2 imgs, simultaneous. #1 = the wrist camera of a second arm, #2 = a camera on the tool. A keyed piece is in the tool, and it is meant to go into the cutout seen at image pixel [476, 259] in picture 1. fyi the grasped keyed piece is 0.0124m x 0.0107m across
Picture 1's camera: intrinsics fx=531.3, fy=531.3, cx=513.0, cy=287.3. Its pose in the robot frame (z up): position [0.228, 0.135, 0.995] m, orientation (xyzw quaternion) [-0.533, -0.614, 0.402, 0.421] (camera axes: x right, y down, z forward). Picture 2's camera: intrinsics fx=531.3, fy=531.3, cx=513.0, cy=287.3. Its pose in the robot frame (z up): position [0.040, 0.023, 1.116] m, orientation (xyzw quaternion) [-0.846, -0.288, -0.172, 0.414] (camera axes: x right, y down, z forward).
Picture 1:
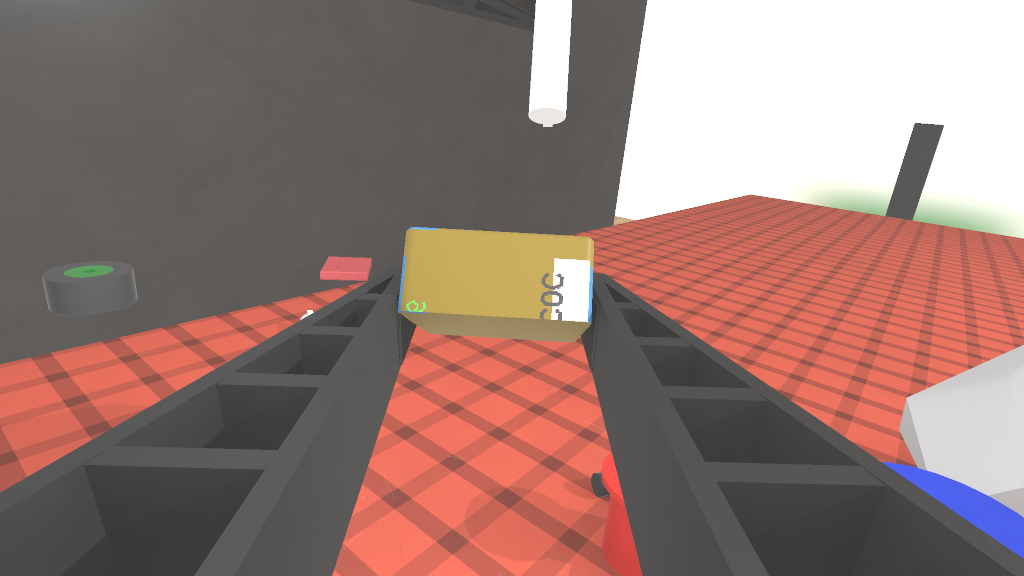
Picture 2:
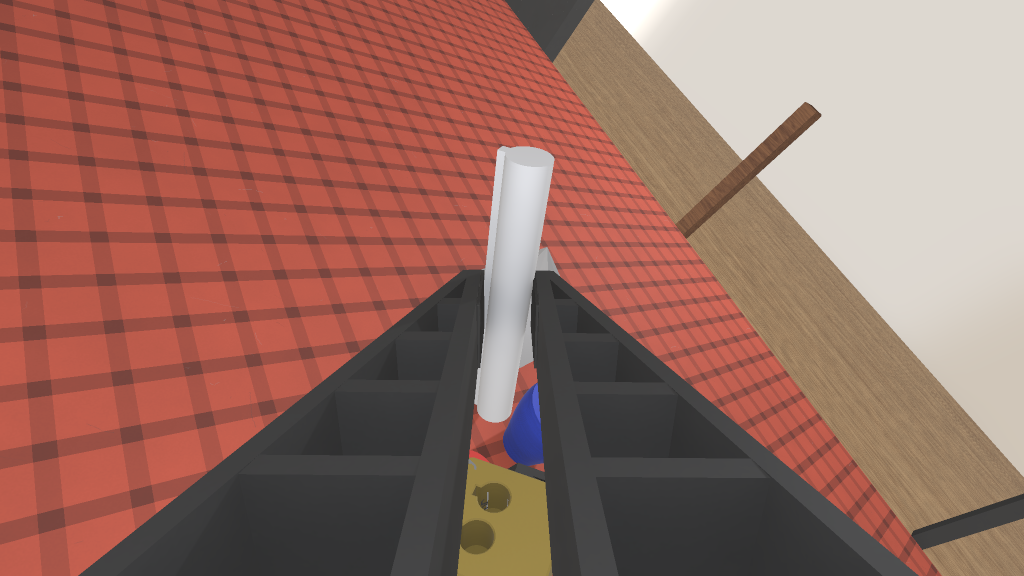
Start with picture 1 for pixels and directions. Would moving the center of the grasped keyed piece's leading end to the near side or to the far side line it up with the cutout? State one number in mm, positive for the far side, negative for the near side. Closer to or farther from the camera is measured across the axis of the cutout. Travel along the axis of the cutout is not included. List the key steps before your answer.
Picture 1: tip at (547, 116), cutout at (476, 259)
Picture 2: tip at (494, 408), cutout at (476, 535)
Let g be the gap along the axis, d the offset away from picture 1's camera, and s the offset to the right in picture 1
s ≈ 16.7 mm
In picture 1 it looks 42.4 mm out along the axis: 0.97 g - 0.25 d + 0.02 s = 42.4
In picture 2 it looks 5.0 mm across the axis (right is positive): -0.94 d + 0.34 s = 5.0
Solving: g = 43.6 mm, d = 0.7 mm
Final answer: -0.7

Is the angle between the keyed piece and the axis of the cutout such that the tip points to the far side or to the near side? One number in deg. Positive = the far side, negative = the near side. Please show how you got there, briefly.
Tip at (547, 116)
30 mm back along its center line: (552, 19)
If it were straight, that would be at (552, 24)
The difference has a component of 5.0 px to the near side
At about 2.36 px/mm, that's 5.0 / 2.36 = 2.1 mm
Its tail end leans asin(2.1 / 30) = 4° that way, so its tip points to the far side
Final answer: 4

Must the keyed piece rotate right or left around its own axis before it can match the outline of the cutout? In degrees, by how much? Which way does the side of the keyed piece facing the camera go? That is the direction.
Right, 4°

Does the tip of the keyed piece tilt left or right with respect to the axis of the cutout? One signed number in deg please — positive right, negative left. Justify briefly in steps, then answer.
Tip at (547, 116)
30 mm back along its center line: (552, 19)
If it were straight, that would be at (552, 24)
The difference has a component of 0.1 px left
At about 3.38 px/mm, that's 0.1 / 3.38 = 0.0 mm
Its tail end leans asin(0.0 / 30) = 0° that way
Final answer: 0
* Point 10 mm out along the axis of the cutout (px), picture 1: (479, 223)
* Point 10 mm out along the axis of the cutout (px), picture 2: (476, 518)
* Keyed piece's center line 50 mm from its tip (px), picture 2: (512, 277)
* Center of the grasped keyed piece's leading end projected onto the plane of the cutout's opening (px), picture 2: (491, 492)
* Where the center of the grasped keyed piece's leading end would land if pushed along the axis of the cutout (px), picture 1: (538, 264)

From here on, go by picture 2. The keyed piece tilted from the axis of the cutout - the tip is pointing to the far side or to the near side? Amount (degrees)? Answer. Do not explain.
Far side, 1°

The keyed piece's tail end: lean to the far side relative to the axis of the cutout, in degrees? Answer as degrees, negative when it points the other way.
-1
